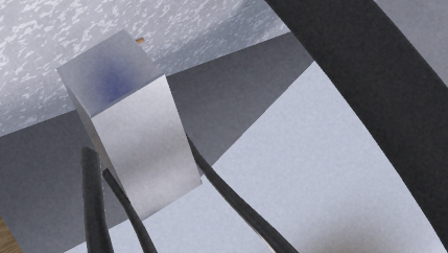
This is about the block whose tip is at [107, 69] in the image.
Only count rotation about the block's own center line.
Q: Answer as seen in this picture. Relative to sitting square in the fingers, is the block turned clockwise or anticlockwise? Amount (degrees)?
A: clockwise, 5.3°
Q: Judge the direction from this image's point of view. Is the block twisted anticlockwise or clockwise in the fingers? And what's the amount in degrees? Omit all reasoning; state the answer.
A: clockwise, 5.3°
